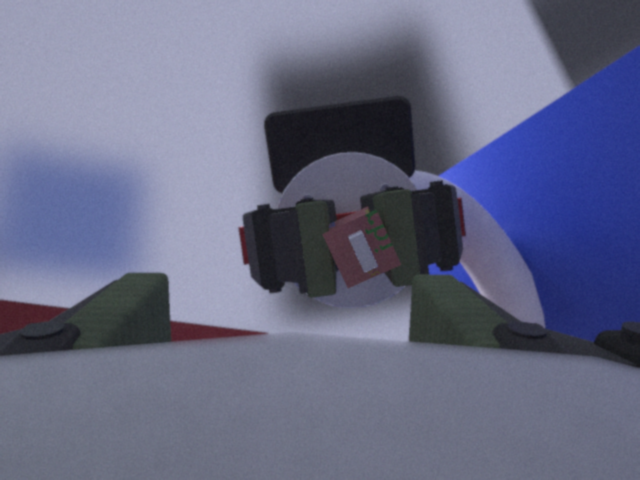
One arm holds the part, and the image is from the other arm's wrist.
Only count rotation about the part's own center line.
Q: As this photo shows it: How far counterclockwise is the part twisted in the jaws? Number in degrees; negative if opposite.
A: 17

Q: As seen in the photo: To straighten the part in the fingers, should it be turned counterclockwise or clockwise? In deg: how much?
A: clockwise, 17°

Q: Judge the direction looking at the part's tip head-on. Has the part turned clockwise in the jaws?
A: no
